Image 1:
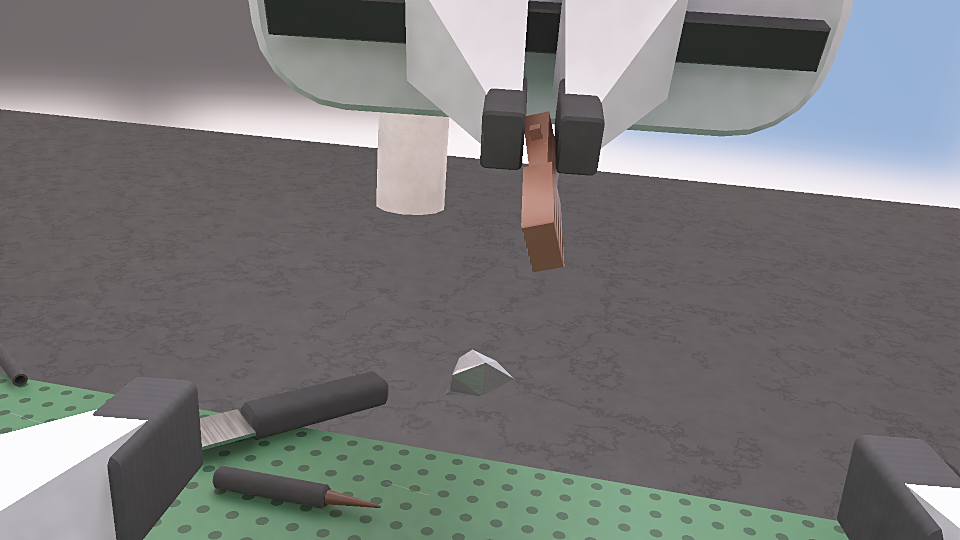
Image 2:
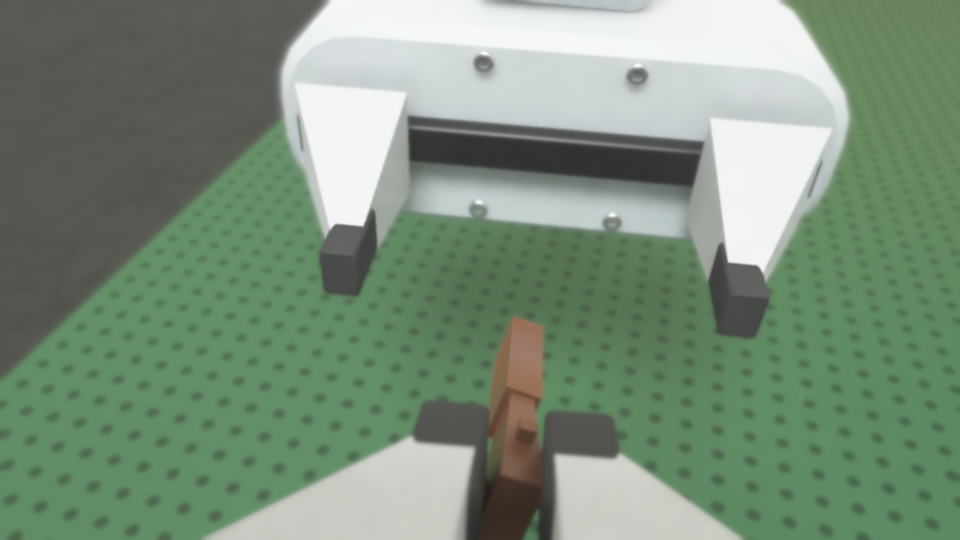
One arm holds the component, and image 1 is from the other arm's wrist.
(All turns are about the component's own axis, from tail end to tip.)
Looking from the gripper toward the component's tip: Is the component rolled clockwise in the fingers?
yes
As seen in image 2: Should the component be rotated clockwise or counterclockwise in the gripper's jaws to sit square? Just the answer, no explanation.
counterclockwise
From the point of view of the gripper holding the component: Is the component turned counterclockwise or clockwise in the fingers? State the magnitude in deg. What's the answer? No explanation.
17° clockwise
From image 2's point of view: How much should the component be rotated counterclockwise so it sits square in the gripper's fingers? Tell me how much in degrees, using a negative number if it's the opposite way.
17
